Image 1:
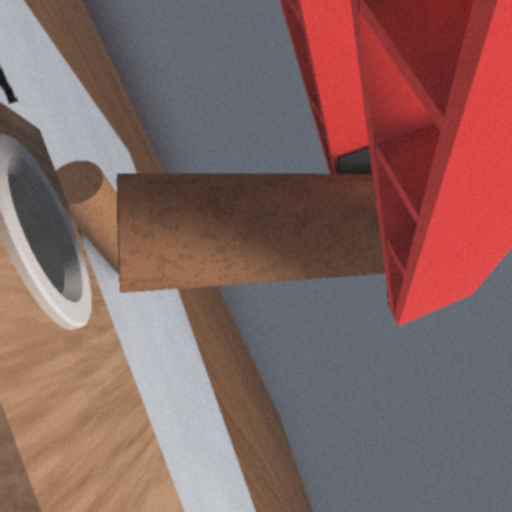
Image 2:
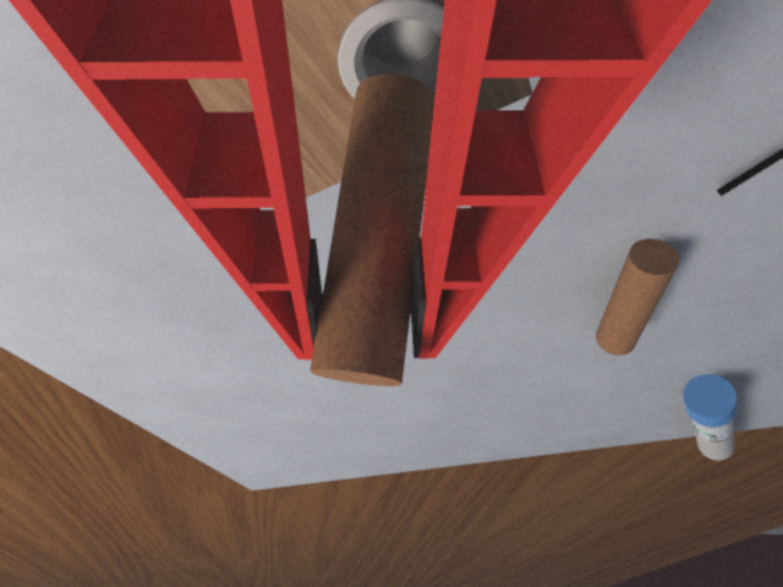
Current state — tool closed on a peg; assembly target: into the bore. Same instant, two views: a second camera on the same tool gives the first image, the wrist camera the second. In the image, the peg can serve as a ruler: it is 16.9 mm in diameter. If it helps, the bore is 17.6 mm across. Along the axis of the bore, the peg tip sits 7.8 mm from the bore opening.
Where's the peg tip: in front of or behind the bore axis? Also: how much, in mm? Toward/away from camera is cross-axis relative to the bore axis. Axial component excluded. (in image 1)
behind, 1.2 mm
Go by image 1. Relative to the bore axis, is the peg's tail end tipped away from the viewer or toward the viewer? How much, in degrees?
away, 10 deg
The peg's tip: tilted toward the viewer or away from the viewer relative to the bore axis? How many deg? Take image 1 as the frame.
toward, 10 deg
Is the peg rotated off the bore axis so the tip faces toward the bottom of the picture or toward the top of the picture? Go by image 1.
up
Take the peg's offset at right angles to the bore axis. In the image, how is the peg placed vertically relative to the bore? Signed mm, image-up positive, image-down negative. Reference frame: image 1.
-3.5 mm
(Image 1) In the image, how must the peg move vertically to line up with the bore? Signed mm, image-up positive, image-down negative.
+3.5 mm
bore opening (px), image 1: [48, 230]
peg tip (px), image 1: [118, 233]
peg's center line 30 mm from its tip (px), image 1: [322, 225]
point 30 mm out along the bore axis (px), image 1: [260, 157]
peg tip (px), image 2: [395, 99]
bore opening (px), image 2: [403, 63]
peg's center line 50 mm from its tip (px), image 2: [362, 332]
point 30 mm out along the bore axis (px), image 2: [411, 160]
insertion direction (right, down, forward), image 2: [-0.01, -0.82, 0.58]
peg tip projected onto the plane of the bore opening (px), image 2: [394, 77]
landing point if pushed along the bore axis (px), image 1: [60, 253]
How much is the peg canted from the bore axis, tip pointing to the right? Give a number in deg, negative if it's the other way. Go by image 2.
10
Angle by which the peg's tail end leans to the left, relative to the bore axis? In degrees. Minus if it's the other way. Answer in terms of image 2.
10
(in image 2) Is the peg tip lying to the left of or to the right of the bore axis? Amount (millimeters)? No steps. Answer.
left, 2.2 mm
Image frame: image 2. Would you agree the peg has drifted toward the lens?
No
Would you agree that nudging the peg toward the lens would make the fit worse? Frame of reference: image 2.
No
